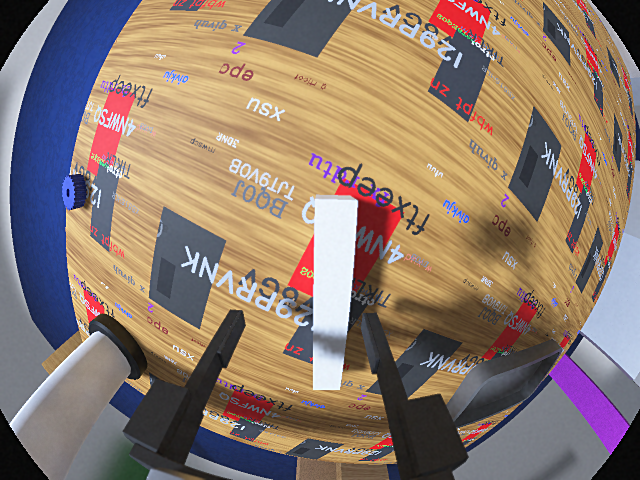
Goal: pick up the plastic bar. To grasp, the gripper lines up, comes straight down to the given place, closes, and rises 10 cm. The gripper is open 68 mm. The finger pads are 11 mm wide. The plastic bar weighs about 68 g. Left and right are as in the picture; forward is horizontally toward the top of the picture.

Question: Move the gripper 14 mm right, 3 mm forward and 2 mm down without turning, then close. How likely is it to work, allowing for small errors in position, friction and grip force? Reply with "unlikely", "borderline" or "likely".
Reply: borderline

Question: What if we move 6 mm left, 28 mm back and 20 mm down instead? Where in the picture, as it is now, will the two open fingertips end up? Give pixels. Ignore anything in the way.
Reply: (251, 332) and (345, 335)
